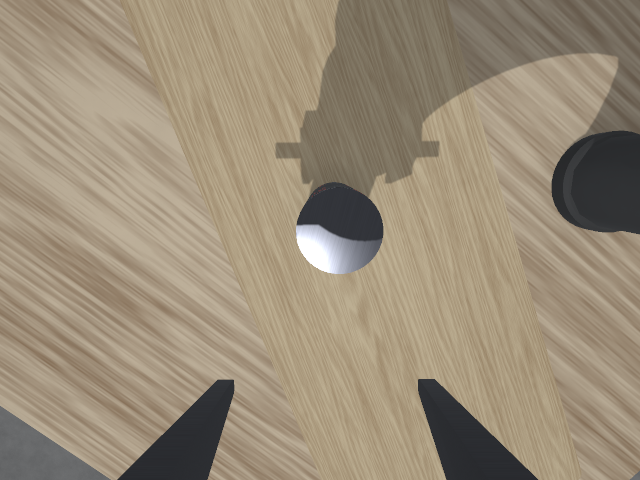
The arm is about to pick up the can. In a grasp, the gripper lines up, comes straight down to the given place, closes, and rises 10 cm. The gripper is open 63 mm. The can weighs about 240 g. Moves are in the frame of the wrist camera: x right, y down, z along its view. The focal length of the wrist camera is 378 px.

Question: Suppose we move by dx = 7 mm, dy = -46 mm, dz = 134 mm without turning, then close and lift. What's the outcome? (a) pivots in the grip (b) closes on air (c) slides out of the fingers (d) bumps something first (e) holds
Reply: e
